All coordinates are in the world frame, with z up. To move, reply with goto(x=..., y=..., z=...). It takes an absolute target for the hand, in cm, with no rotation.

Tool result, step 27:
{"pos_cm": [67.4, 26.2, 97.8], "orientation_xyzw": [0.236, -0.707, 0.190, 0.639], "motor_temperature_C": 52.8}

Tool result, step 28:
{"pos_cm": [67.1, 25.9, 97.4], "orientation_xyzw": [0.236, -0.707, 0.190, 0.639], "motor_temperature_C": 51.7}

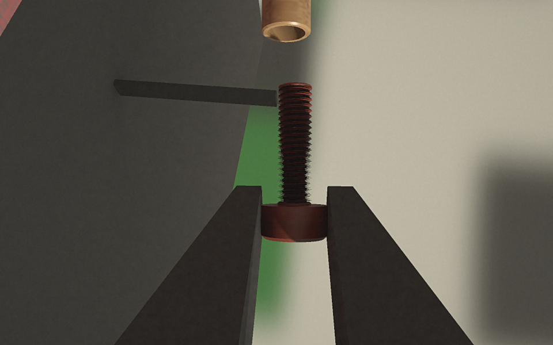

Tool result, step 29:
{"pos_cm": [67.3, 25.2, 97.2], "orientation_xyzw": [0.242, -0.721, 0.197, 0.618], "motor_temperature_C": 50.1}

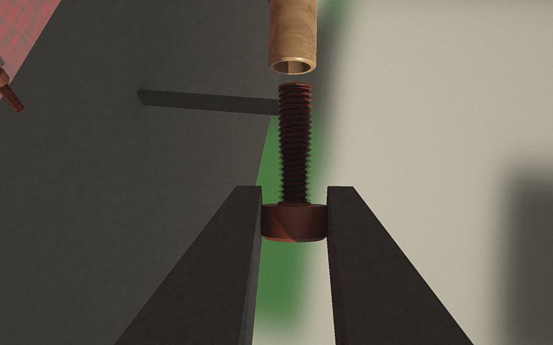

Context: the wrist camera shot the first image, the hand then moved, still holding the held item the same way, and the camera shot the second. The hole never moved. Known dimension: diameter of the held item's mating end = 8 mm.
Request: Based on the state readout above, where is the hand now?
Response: [67.3, 25.2, 97.2]
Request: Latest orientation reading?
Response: [0.242, -0.721, 0.197, 0.618]
